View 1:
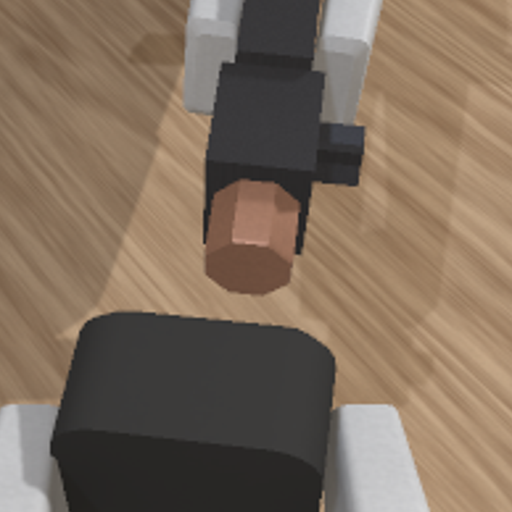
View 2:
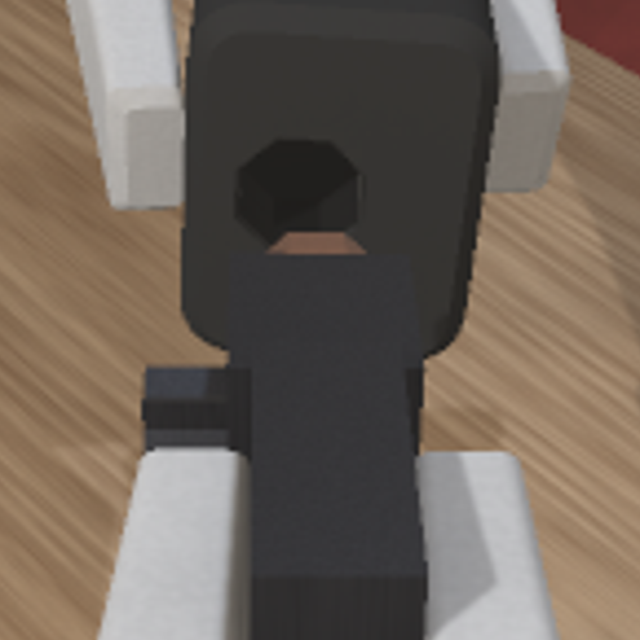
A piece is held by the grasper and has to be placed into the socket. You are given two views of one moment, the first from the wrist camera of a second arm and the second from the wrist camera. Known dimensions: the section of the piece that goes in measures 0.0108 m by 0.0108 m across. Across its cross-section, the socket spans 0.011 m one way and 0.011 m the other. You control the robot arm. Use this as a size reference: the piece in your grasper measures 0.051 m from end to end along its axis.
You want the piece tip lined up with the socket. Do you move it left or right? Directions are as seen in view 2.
left
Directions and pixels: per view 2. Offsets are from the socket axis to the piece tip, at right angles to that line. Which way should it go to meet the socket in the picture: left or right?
Left
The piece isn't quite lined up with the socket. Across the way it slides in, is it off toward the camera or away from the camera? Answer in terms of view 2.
toward
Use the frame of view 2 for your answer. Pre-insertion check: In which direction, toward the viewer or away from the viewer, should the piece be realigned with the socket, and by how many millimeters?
Away from the viewer, 1.8 mm
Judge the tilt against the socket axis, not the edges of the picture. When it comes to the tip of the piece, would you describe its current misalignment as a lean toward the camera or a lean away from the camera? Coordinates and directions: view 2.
Away
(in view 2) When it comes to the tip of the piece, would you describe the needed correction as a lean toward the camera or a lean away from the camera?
Toward
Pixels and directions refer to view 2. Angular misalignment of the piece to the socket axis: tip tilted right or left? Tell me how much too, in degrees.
left, 1°
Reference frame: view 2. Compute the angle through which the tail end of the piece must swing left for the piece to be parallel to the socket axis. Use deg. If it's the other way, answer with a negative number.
1
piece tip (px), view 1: (247, 270)
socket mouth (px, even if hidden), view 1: (237, 403)
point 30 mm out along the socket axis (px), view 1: (269, 212)
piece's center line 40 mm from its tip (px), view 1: (279, 39)
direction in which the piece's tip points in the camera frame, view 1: [-0.13, 0.89, -0.43]
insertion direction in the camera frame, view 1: [-0.15, 0.86, -0.49]
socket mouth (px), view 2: (300, 197)
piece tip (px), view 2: (315, 289)
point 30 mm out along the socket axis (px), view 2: (296, 388)
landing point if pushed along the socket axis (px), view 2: (315, 179)
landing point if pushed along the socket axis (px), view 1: (226, 393)
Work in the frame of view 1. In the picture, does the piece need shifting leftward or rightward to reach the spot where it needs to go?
It needs shifting rightward.
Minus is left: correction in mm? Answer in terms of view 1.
1.5 mm
